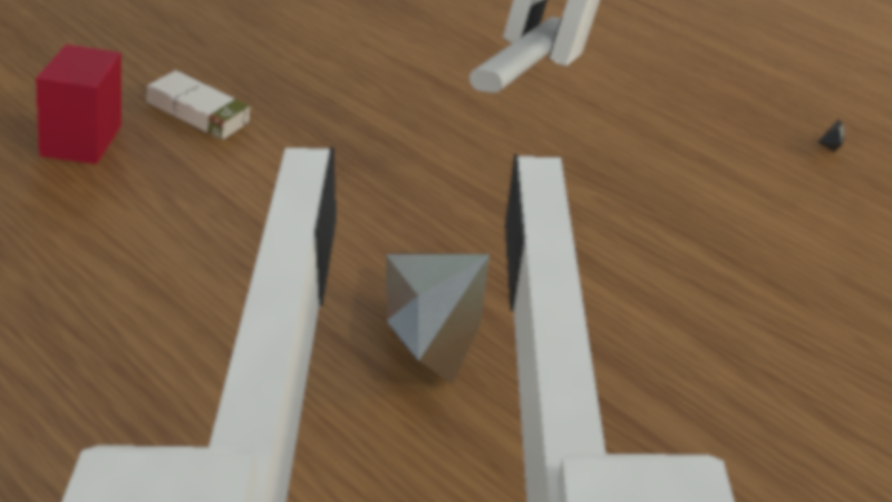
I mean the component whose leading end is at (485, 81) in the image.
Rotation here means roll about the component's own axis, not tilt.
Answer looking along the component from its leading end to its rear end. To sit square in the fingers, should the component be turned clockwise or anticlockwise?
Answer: Clockwise
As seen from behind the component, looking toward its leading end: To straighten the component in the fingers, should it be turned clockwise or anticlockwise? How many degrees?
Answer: 17.8° anticlockwise
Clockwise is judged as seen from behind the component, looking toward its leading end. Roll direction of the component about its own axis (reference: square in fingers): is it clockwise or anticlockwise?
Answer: Clockwise
